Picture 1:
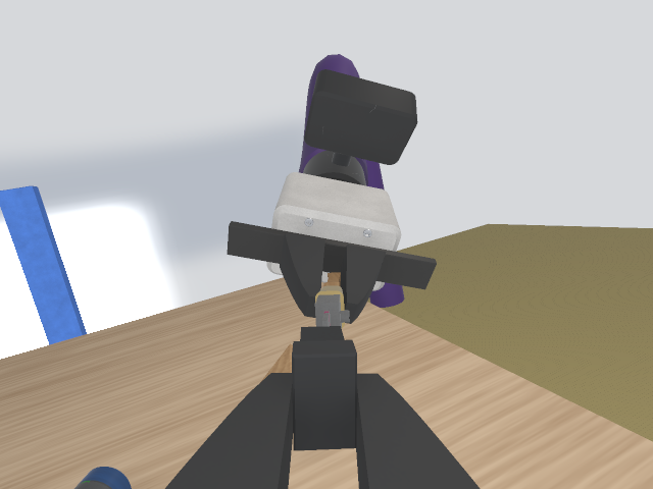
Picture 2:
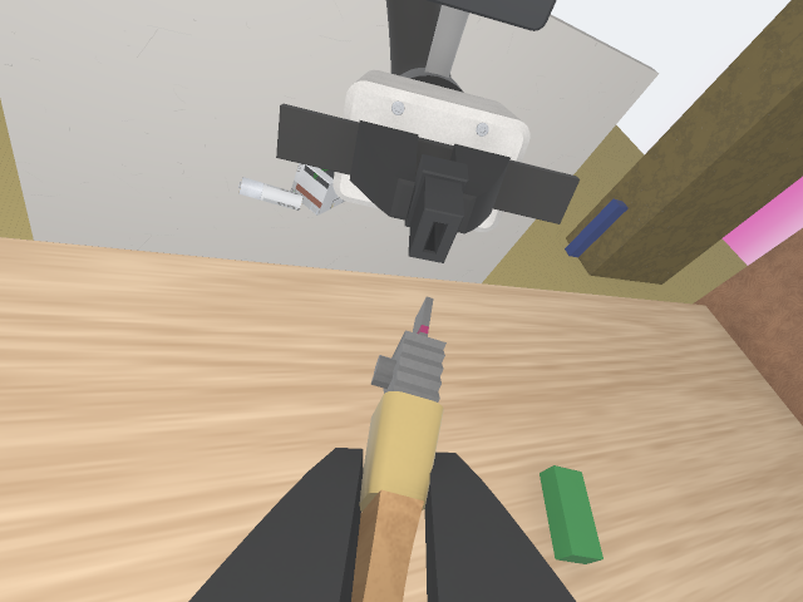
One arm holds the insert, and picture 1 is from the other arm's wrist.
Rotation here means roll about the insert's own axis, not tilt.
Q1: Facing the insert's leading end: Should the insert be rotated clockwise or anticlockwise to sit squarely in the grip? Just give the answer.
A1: Clockwise
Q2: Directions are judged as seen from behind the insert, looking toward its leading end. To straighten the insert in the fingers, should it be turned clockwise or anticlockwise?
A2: Anticlockwise
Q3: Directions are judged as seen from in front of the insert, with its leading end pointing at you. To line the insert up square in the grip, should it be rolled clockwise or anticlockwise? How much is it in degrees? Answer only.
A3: Clockwise, 13.9°
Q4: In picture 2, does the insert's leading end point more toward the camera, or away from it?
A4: Away
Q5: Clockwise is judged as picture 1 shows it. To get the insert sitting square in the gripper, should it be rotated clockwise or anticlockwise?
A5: Clockwise
